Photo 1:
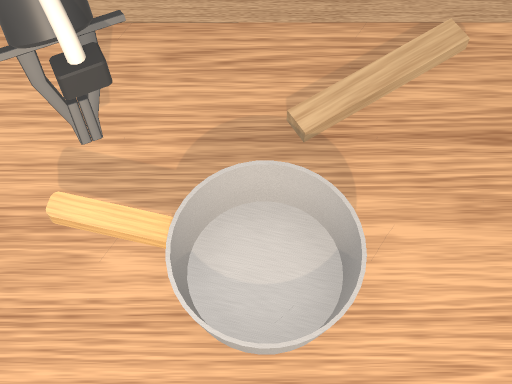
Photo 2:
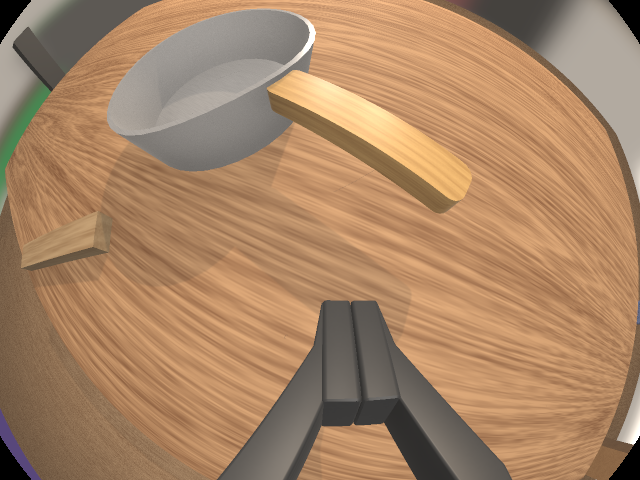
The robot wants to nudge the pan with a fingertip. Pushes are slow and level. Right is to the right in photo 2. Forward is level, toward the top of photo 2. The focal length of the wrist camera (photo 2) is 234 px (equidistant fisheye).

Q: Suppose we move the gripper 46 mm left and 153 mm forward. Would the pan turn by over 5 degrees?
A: Yes
